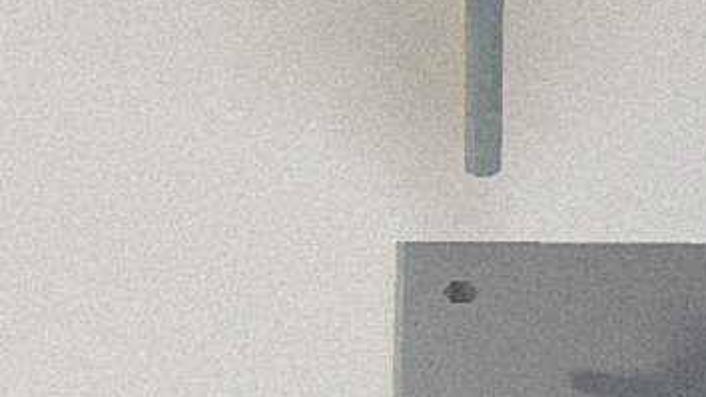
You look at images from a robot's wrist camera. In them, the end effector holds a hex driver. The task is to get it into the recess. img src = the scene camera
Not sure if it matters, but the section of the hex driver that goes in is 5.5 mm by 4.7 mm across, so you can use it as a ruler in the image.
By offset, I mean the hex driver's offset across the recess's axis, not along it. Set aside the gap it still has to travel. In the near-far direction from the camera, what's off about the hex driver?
It's too near the camera.

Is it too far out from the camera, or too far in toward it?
Too far in toward the camera, 7.3 mm.

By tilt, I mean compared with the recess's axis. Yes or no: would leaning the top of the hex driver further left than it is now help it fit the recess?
no

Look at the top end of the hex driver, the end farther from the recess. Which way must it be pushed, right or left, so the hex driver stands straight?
Right

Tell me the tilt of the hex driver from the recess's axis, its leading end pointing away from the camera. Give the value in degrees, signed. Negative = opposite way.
-17

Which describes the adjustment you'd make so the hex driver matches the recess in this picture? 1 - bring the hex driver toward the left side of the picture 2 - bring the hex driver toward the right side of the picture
1

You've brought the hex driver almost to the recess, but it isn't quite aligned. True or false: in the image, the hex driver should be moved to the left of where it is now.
True

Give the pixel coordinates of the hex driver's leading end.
(483, 171)

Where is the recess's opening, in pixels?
(460, 292)

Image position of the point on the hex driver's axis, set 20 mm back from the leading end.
(484, 41)

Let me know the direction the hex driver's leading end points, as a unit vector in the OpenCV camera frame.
[0.01, 0.91, 0.41]

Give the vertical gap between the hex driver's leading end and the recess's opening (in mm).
32.0 mm

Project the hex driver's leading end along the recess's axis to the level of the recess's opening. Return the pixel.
(476, 324)
